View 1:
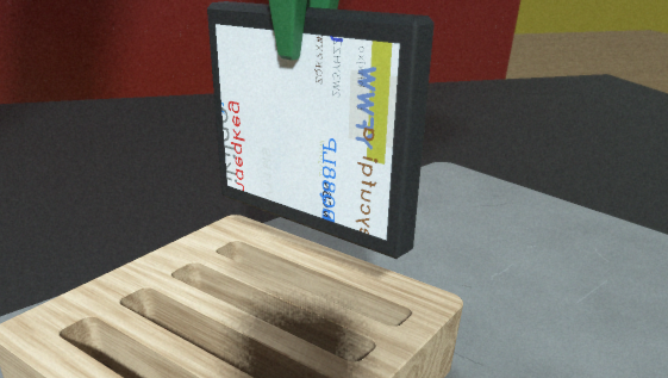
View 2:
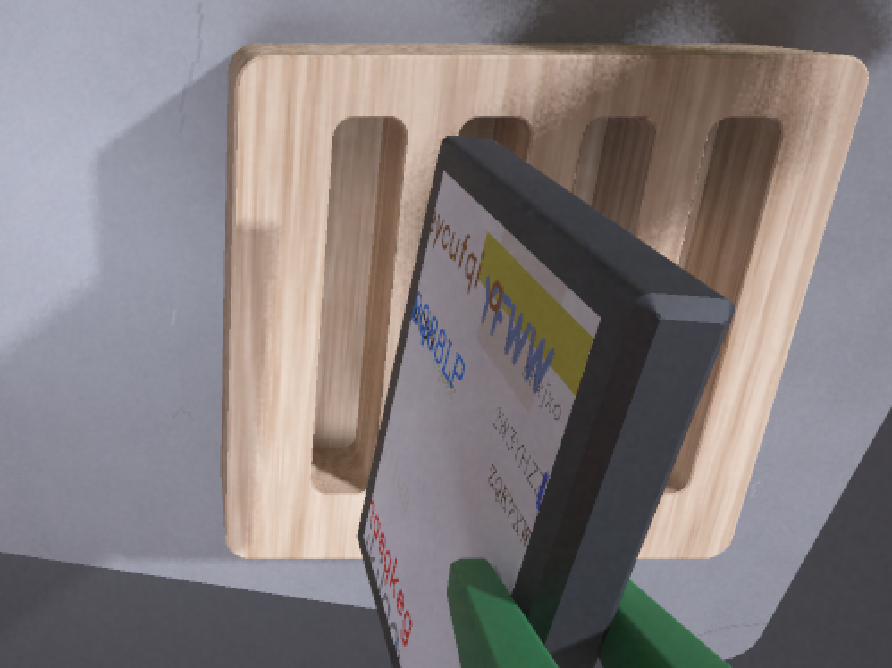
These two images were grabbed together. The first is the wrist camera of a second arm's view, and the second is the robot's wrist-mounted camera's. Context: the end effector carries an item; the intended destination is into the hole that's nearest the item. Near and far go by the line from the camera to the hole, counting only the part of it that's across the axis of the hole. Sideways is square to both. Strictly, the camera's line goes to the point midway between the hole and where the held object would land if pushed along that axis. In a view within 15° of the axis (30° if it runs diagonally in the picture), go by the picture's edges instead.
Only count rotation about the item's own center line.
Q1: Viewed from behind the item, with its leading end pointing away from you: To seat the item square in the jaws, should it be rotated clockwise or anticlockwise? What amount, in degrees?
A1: 5° anticlockwise
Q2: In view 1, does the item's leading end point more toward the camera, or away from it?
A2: Away
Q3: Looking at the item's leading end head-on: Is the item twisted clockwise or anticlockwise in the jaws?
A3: Anticlockwise
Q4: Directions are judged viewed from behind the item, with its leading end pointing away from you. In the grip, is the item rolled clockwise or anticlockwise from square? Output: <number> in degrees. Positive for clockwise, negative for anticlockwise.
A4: 5
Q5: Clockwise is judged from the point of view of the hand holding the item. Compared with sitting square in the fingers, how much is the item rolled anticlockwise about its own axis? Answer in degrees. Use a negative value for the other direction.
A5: -5
